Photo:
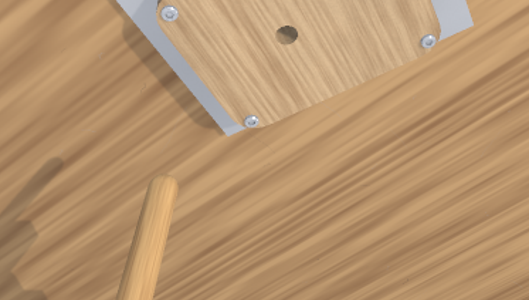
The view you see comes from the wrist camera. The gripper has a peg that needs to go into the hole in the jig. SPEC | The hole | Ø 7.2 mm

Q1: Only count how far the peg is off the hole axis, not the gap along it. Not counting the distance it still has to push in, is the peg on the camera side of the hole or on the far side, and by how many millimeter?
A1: On the camera side, 3.7 mm.

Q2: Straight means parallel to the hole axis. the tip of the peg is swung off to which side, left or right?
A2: right

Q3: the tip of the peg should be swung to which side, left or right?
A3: left

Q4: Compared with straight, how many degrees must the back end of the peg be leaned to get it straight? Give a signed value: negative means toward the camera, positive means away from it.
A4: -3°

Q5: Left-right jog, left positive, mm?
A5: -33.3 mm

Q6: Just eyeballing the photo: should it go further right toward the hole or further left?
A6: It should go further right.
